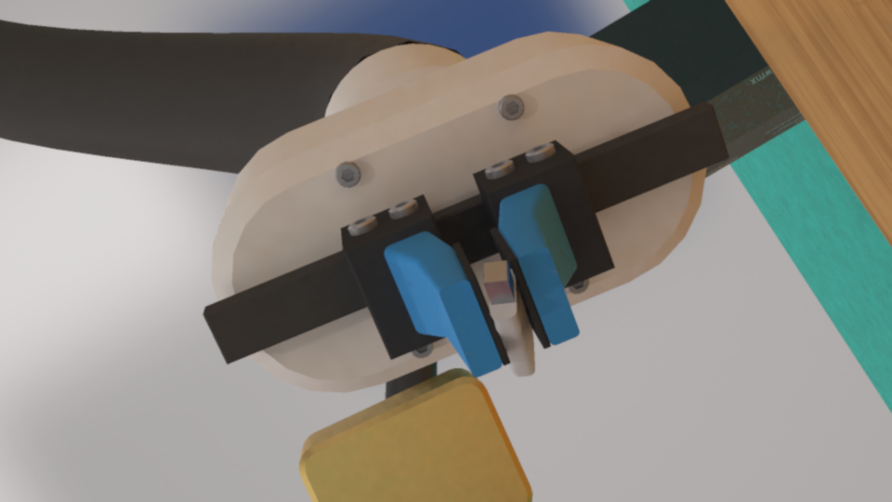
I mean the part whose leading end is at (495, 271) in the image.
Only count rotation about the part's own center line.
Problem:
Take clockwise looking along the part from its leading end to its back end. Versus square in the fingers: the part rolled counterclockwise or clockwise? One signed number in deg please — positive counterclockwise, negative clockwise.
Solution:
-19
